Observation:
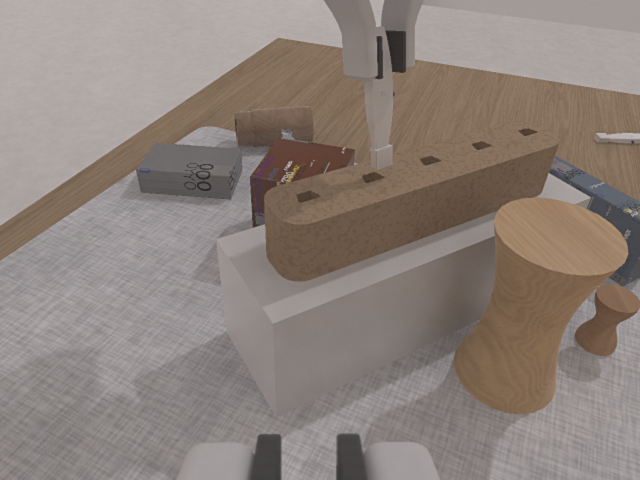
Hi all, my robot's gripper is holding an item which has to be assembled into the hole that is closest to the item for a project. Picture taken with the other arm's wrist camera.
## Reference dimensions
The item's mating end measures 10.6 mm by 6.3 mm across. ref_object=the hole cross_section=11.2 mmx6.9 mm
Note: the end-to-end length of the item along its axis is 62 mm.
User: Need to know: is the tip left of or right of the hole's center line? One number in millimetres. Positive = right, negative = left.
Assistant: 3.6
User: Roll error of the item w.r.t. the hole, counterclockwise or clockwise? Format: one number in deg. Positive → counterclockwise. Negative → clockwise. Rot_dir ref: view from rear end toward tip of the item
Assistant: 7
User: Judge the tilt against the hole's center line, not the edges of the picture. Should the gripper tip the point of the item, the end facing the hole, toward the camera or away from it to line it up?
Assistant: Away from it
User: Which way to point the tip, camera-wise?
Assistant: Away from the camera.
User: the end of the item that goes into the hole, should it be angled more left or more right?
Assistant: left
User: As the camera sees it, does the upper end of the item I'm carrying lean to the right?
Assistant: No
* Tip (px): (380, 165)
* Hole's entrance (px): (371, 177)
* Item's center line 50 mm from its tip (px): (378, 56)
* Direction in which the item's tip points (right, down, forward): [0.08, 0.88, 0.47]
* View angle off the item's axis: 70 degrees
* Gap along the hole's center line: 6.5 mm
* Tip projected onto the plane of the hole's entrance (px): (379, 177)
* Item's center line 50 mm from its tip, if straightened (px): (393, 61)
